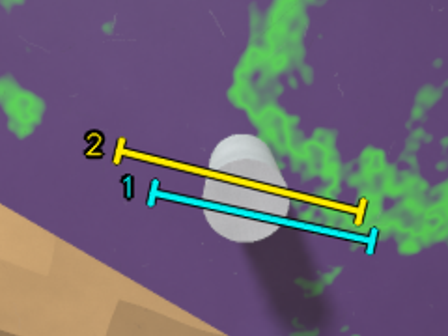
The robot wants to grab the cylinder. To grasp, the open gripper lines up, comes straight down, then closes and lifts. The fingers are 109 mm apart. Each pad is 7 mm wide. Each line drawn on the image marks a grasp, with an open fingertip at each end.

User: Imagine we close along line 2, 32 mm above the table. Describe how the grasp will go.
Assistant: It's held firmly, and lifts cleanly.
